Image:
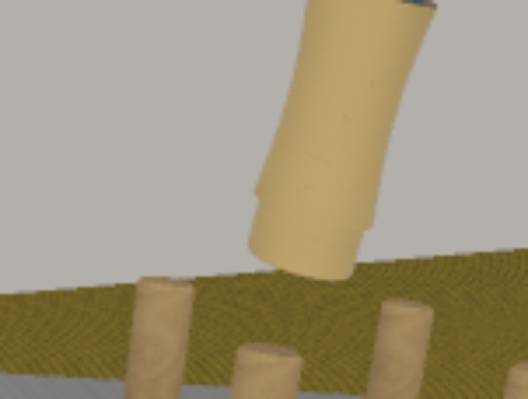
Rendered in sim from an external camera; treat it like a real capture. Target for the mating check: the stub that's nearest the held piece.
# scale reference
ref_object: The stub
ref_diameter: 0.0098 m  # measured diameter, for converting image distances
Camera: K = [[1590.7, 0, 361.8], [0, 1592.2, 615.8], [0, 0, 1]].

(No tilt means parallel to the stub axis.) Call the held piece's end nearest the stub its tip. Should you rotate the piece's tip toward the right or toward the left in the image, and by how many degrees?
Toward the right, 6°
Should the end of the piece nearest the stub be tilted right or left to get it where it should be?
right
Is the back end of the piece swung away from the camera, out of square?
No
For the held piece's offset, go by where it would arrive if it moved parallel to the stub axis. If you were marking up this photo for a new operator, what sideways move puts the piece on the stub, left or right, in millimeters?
Left, 2 mm
